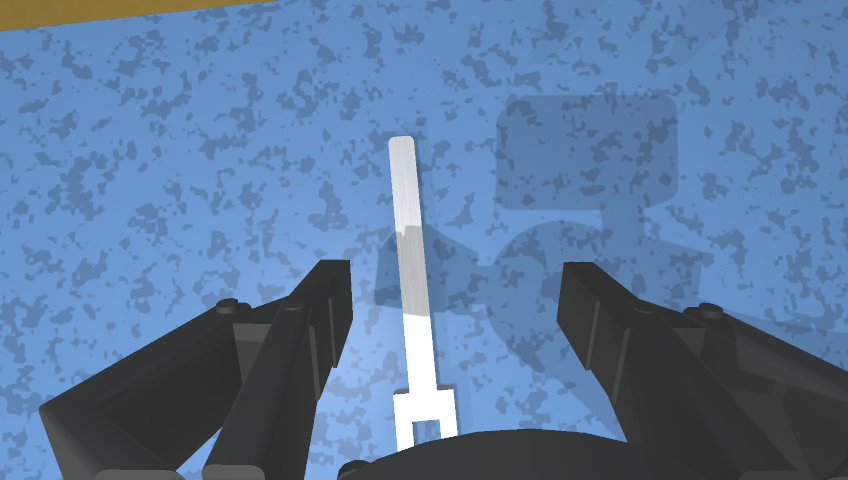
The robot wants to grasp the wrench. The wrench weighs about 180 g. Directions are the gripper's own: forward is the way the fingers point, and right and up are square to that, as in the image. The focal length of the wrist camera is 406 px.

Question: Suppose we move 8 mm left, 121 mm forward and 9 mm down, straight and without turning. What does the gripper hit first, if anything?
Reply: The table
